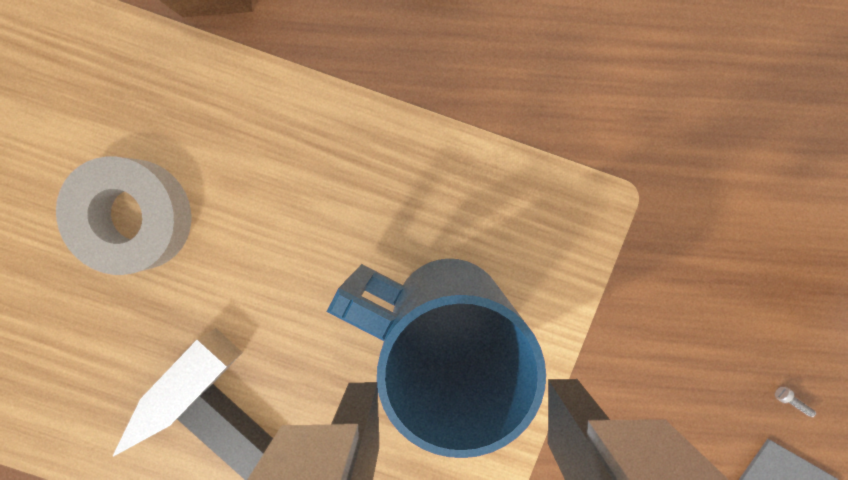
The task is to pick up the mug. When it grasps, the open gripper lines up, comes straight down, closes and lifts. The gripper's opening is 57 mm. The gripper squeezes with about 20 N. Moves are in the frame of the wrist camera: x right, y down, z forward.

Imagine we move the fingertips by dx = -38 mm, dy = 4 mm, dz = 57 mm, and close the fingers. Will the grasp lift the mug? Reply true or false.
true

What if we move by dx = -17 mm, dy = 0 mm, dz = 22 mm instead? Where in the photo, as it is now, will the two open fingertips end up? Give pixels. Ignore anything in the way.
(341, 392) and (489, 389)

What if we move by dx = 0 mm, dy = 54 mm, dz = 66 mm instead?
(392, 471) and (509, 469)

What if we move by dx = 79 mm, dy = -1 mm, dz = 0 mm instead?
(612, 410) and (782, 408)

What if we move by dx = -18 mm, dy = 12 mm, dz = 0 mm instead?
(326, 451) and (494, 448)

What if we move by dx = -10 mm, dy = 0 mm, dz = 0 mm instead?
(349, 414) and (518, 412)

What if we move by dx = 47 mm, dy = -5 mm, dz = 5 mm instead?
(514, 394) and (679, 391)

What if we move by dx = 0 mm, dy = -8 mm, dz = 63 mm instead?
(392, 345) and (510, 343)

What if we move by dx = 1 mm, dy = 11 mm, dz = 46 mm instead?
(391, 399) and (520, 396)
